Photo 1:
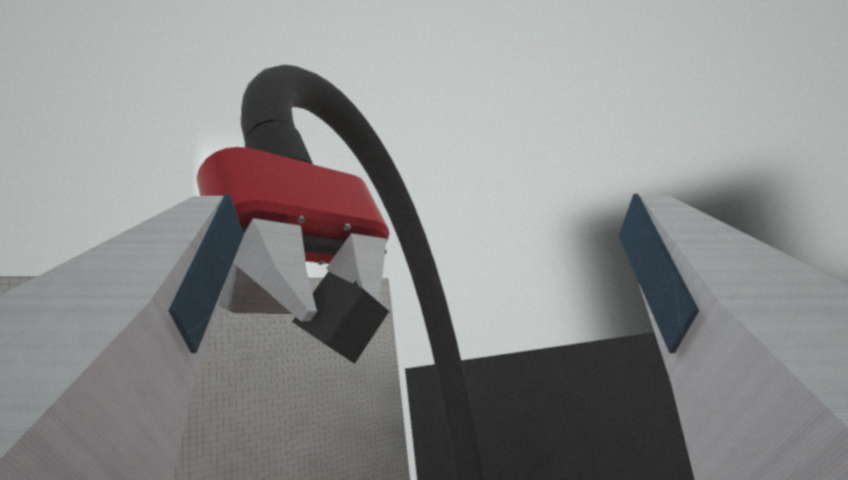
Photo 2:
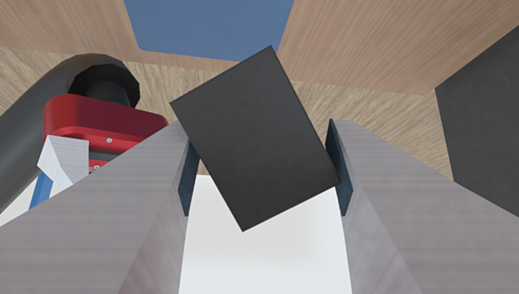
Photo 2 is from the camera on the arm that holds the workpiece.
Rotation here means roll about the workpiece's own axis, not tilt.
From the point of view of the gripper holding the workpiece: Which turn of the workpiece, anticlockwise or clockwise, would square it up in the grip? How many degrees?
28.4° clockwise
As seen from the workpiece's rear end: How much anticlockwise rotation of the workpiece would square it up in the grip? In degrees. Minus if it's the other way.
-28.4
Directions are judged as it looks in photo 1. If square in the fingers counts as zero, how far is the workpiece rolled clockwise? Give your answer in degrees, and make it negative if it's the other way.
28.4
